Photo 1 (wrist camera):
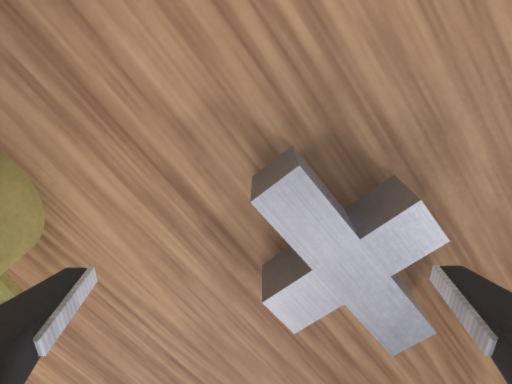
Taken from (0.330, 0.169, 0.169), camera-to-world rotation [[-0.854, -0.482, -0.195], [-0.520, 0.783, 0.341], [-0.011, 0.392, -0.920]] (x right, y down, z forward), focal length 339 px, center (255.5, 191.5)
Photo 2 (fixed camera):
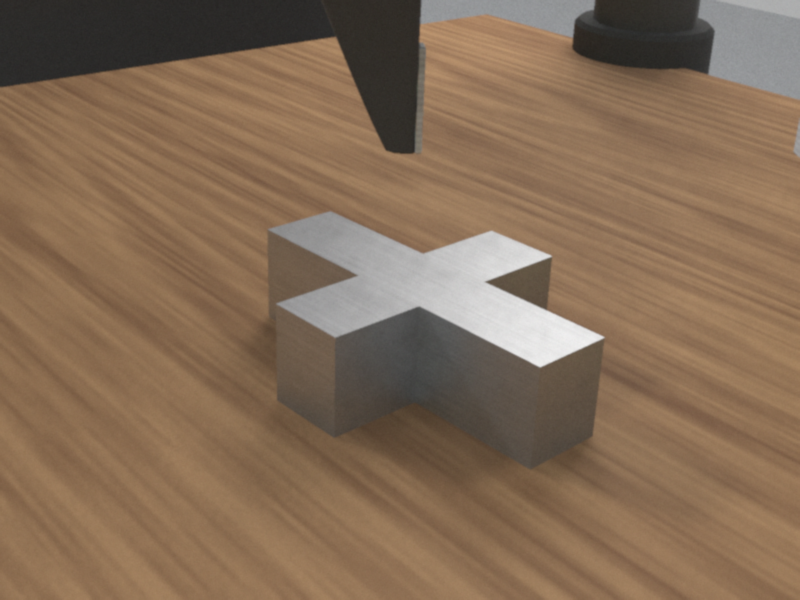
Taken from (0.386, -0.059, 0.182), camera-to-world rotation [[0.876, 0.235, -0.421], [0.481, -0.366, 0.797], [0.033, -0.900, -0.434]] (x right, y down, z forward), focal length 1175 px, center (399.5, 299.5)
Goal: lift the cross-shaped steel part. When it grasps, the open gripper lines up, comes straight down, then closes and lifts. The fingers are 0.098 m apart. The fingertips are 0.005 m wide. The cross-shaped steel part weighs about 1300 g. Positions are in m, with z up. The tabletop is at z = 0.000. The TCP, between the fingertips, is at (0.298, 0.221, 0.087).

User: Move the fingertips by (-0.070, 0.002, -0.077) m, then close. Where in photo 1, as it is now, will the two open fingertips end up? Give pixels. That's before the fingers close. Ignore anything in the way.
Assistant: (277, 245) and (458, 243)

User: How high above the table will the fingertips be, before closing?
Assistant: 0.010 m

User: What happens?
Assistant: It's held firmly, and lifts cleanly.
